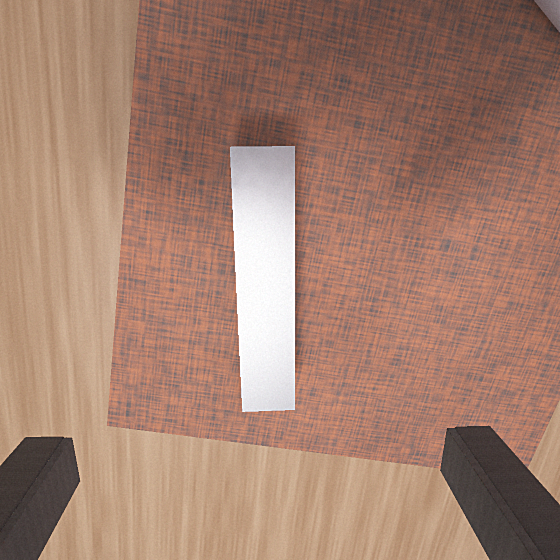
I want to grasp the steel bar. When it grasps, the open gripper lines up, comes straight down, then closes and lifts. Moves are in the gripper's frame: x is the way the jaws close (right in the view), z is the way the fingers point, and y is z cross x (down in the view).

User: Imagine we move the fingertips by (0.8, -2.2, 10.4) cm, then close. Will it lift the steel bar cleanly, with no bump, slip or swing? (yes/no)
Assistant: yes
